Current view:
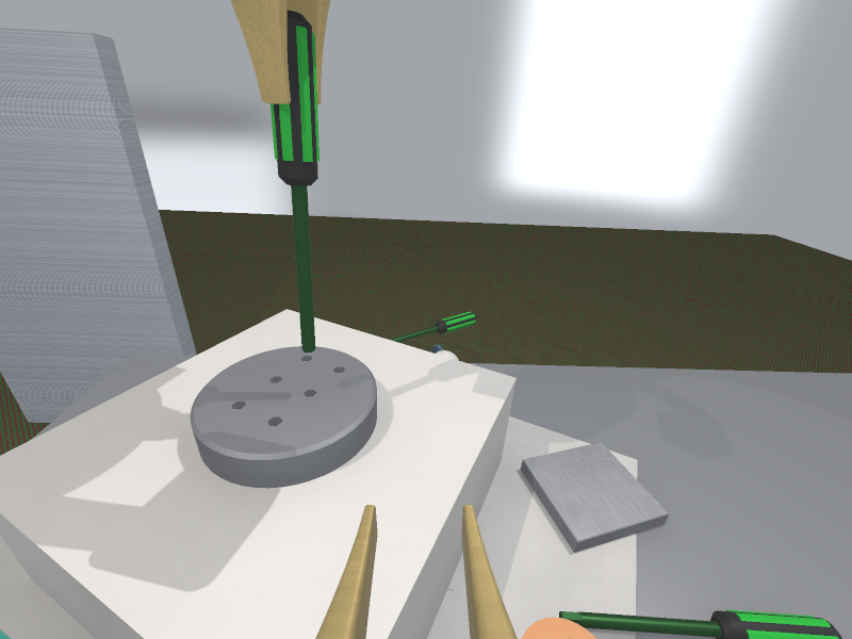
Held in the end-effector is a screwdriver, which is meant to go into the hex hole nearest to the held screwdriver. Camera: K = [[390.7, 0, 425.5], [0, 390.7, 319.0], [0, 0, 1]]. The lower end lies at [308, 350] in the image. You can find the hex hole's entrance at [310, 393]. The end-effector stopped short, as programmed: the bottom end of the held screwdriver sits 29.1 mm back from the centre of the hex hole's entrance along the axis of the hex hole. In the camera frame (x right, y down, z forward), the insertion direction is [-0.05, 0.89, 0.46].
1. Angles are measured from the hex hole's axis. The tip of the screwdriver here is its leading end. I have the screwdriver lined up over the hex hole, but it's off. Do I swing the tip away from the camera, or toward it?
Away from the camera.
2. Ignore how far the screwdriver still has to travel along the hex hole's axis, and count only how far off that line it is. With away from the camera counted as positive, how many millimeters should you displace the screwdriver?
1.8 mm
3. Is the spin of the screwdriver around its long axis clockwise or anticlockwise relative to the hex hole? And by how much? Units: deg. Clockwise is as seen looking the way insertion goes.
Hard to tell from this view: probably between 11° clockwise and 23° anticlockwise. A closer look or another angle would help.
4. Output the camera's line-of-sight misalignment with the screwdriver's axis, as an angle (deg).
61°
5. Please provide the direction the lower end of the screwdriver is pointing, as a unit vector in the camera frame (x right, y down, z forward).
[-0.07, 0.91, 0.41]
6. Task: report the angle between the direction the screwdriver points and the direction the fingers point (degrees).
5°
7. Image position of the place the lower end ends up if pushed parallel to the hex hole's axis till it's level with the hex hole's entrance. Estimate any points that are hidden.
[313, 394]
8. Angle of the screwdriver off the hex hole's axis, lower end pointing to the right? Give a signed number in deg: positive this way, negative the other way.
-2
